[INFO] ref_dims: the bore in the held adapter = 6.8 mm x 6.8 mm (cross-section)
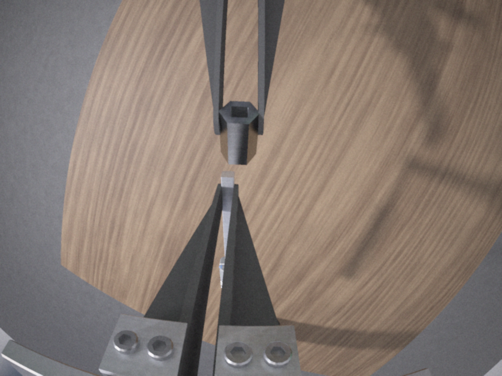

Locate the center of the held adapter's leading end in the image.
[238, 153]
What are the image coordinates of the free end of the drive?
[227, 174]
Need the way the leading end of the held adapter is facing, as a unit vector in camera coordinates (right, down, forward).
[-0.05, 0.56, 0.83]
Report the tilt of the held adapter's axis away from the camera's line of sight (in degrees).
41.9°
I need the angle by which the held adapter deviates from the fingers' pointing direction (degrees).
52.5°
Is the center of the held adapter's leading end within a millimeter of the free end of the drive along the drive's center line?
no
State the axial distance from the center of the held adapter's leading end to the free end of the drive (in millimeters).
14.4 mm
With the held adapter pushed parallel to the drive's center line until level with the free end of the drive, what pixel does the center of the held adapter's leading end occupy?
[238, 180]
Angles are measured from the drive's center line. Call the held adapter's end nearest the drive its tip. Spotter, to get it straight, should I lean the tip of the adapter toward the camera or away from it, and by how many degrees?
Toward the camera, 22.9°
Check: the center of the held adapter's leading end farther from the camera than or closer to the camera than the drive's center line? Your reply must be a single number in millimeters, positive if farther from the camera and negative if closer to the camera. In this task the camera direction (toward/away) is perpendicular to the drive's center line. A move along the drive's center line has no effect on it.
-6.5
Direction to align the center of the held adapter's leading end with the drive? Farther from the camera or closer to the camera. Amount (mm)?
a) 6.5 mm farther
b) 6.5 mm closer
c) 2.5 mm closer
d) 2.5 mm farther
a
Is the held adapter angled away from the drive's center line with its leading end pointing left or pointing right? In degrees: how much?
right, 0.2°
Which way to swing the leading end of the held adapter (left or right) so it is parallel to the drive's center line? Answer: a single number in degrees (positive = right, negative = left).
-0.2
